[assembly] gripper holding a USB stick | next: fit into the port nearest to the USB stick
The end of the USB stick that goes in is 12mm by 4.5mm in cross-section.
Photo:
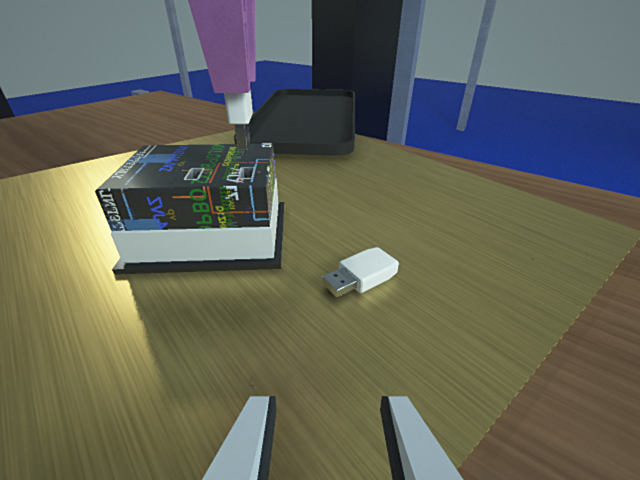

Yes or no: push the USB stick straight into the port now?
Yes. It's lined up and straight, so slide it straight in.

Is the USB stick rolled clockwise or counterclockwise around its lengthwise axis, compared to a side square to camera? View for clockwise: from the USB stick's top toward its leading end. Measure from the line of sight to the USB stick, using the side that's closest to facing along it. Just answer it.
Clockwise

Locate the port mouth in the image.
(247, 172)

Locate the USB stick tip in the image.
(244, 145)

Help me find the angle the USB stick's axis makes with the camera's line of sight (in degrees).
71°

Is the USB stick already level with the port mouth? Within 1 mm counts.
No

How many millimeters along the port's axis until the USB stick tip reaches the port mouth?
13.4 mm

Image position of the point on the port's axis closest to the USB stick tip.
(243, 145)

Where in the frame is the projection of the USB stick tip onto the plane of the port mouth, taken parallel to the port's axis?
(247, 172)

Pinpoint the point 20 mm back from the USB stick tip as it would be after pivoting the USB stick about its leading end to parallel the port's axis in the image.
(238, 99)
